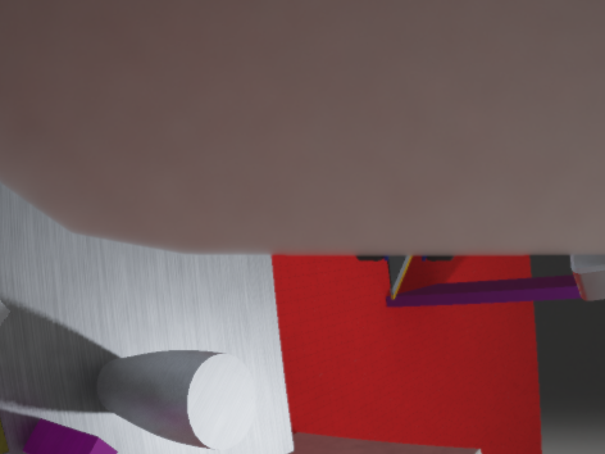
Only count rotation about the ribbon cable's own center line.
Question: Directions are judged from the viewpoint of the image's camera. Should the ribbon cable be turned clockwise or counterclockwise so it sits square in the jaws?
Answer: counterclockwise
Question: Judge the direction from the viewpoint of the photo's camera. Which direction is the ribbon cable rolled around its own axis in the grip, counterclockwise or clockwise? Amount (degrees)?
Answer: 22° clockwise
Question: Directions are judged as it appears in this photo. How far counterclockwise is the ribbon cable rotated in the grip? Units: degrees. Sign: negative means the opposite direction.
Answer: -22
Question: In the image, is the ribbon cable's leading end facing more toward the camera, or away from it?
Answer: away
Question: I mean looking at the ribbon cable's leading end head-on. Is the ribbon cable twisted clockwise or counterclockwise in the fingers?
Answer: counterclockwise
